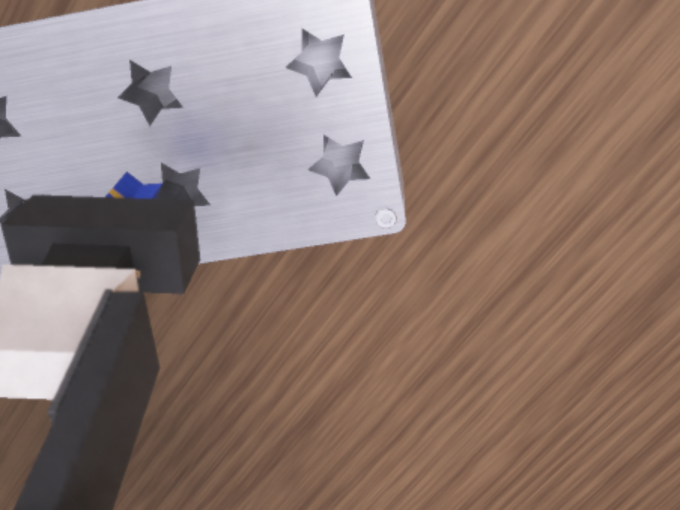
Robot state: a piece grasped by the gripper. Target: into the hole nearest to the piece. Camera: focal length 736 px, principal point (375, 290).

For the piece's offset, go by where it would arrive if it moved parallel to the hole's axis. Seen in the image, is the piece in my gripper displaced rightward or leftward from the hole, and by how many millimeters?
Leftward, 3 mm
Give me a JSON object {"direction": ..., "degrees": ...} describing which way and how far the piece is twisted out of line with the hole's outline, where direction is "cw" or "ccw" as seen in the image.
{"direction": "cw", "degrees": 12}
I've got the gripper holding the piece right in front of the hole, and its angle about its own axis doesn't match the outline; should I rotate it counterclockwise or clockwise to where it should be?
Rotate it 12° counterclockwise.
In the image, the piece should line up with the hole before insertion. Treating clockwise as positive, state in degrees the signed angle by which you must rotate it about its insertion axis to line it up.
-12°
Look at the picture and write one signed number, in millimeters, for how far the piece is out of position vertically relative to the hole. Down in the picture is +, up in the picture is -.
-6 mm
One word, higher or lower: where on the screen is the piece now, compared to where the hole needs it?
higher
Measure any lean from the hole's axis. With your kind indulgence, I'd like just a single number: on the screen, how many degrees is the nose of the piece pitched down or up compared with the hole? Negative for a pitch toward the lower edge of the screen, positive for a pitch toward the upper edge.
+6°
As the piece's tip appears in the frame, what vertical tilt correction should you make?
Tip tilted down
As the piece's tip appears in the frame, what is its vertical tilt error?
Tip tilted up
